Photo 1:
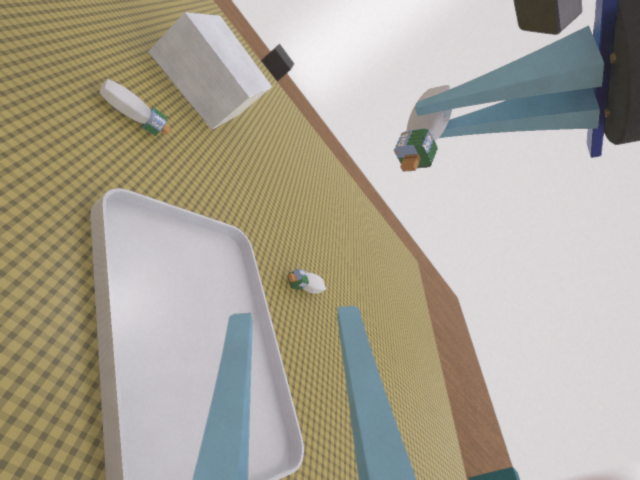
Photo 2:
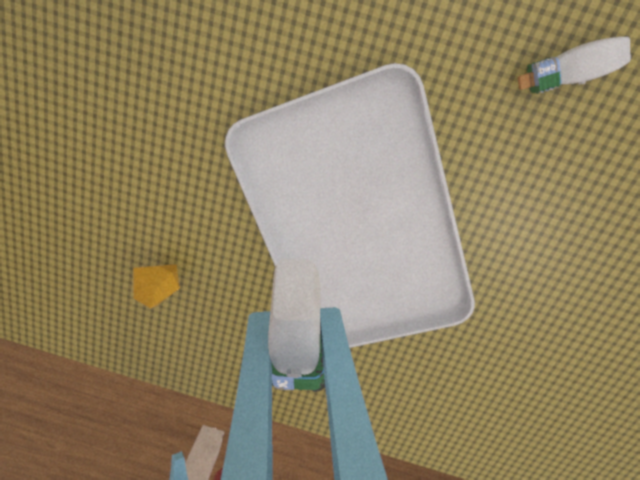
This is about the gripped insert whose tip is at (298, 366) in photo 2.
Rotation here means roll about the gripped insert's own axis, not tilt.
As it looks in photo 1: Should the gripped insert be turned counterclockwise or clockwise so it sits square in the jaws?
clockwise
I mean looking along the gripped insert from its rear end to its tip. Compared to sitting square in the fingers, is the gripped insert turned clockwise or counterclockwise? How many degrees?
clockwise, 6°
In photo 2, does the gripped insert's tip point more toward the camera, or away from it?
away
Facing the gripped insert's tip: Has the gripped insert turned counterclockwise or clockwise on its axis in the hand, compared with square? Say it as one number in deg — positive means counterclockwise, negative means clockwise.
6
